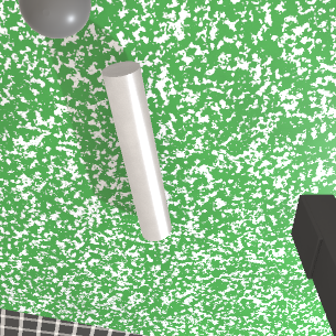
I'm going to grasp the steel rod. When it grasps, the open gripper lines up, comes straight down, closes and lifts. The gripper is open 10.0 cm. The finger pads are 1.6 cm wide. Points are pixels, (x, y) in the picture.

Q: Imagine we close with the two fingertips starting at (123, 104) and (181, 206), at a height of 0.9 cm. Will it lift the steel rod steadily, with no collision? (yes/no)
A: no
